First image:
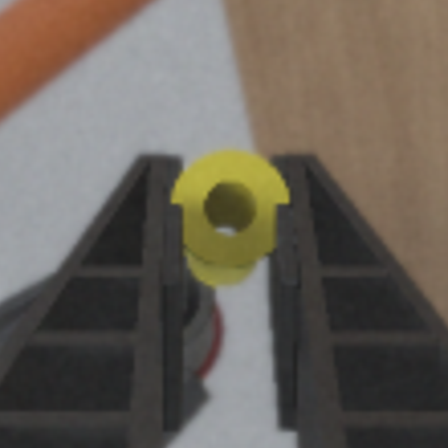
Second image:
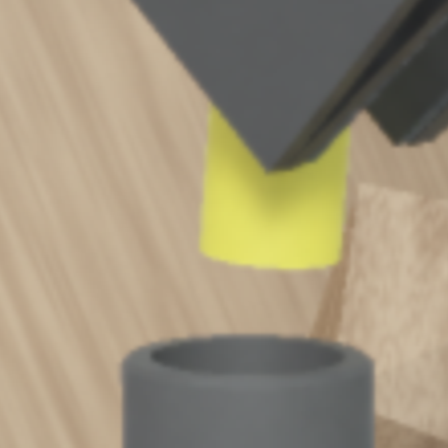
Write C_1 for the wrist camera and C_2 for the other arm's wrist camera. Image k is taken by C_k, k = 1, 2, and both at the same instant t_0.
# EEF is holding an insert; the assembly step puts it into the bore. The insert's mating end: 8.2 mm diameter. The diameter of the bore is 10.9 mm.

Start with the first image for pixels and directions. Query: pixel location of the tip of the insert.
(223, 250)

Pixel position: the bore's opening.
(153, 291)

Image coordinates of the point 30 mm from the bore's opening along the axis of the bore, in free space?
(144, 221)

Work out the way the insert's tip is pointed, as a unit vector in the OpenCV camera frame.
[-0.01, 0.28, 0.96]

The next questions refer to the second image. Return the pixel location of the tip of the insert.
(269, 253)

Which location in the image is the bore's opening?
(247, 355)

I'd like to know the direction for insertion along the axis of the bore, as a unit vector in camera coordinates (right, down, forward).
[0.01, 0.99, 0.16]

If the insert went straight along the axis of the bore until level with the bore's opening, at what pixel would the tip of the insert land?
(269, 328)

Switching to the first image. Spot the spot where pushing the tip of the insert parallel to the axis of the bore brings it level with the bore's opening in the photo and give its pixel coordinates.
(222, 260)

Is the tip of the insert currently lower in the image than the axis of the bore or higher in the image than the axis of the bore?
higher

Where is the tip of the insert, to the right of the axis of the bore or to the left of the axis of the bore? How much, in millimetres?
right, 8 mm

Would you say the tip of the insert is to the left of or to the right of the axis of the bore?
right

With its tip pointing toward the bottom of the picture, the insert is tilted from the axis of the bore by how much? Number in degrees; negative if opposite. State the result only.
-4

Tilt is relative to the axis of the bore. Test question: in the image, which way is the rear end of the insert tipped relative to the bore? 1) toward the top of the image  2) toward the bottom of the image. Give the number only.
2

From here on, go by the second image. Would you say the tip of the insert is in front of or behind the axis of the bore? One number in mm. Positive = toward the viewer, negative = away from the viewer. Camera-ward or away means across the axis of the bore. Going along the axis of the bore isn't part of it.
-8

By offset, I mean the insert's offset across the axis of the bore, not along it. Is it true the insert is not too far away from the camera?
No

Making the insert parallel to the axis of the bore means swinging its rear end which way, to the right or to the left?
left

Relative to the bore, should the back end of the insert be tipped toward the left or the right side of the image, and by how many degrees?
Toward the left side, 4 degrees
